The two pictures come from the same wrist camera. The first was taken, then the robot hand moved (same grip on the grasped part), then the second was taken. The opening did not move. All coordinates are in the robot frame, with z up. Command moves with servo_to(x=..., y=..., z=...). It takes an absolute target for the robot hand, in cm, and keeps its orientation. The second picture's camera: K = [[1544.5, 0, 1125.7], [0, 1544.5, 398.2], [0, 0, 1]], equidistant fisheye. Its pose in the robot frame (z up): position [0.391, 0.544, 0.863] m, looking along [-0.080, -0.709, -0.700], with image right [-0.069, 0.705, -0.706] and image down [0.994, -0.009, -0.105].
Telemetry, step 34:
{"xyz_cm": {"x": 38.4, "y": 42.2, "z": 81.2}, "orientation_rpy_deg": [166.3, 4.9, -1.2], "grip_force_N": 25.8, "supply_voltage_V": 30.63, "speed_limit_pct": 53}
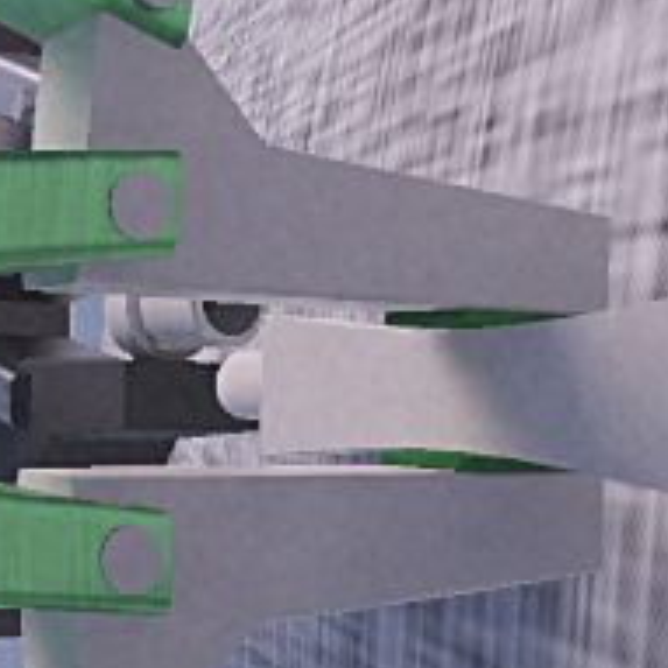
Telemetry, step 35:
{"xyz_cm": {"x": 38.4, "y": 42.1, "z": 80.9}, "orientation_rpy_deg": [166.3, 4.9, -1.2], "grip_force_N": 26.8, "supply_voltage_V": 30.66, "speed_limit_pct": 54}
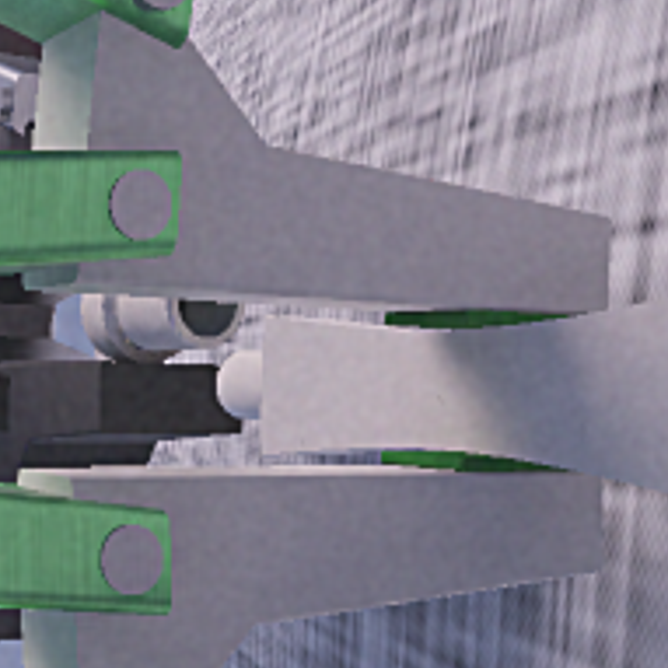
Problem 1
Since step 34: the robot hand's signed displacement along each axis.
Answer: {"x": 0.0, "y": -0.1, "z": -0.3}
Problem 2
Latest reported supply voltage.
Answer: 30.66 V
